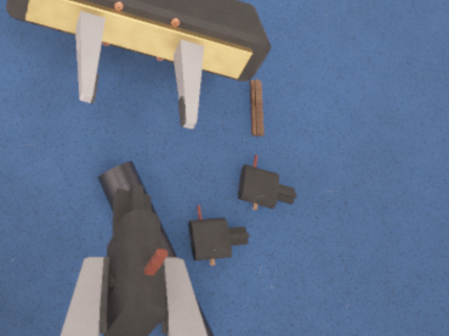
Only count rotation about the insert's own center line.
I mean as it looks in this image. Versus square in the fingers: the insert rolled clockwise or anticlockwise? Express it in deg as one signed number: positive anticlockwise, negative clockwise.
-19
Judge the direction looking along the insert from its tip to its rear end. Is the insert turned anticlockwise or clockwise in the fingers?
anticlockwise
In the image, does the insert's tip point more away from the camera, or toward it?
away
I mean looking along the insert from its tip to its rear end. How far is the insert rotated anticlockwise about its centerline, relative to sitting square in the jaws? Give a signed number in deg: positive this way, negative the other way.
19
